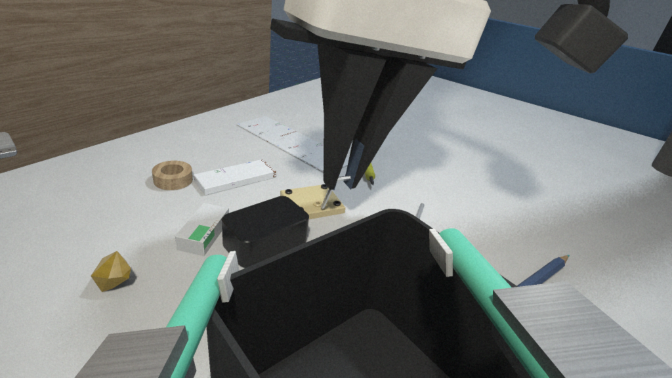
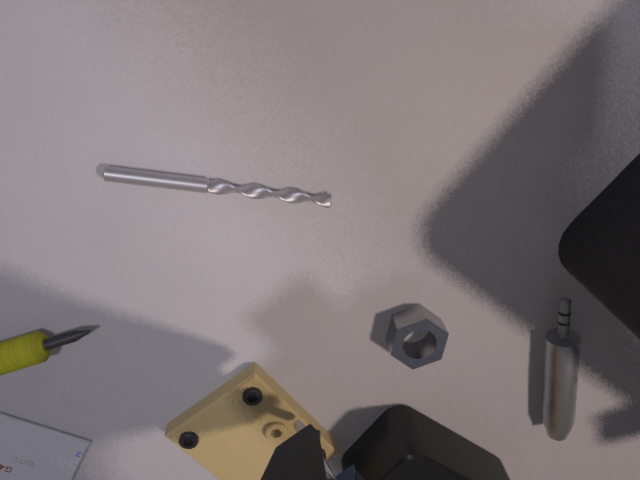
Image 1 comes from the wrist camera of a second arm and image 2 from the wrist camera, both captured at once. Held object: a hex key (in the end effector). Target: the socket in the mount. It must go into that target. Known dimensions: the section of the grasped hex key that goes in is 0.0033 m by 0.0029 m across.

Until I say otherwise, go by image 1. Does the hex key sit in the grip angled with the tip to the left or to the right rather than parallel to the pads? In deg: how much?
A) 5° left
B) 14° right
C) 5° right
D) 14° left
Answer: C
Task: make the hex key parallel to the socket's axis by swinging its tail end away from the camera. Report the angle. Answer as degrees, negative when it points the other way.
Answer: 16
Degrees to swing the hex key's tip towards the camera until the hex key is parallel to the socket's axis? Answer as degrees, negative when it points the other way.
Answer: 16
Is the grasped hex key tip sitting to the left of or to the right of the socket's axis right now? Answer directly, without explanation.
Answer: Right
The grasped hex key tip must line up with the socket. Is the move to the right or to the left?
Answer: Left
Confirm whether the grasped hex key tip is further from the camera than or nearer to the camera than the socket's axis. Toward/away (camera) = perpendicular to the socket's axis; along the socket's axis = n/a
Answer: Nearer
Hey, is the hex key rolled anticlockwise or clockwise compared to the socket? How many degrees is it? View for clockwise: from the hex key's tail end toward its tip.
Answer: Hard to tell from this view: somewhere between 22° clockwise and 7° anticlockwise. I'd look again from closer, or from another side.
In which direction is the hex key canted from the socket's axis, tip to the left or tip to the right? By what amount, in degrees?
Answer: Left, 11°
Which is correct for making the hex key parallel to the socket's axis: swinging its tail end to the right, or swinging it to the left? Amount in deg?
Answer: Left, 11°
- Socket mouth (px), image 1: (318, 202)
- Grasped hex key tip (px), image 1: (322, 207)
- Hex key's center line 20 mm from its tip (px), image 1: (329, 191)
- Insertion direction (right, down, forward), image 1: [-0.12, 0.84, 0.53]
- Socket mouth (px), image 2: (276, 433)
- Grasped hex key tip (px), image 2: (297, 423)
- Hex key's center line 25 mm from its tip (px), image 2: (323, 467)
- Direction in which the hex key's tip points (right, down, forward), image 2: [-0.31, -0.16, 0.94]
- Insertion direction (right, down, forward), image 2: [-0.08, -0.41, 0.91]
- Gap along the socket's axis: 2 mm
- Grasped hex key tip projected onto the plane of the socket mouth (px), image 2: (297, 419)
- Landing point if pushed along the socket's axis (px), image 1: (322, 208)
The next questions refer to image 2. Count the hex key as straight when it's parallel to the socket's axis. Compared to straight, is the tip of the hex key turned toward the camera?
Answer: No
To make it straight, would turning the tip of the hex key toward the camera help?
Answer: Yes
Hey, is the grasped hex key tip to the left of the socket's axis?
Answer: No
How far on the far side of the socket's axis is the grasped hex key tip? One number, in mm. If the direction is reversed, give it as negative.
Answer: -5
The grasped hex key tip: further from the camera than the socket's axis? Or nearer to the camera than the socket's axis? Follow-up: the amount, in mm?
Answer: Nearer, 5 mm
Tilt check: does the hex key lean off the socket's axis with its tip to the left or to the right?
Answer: Left
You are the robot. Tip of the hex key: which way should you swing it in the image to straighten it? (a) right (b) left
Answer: a
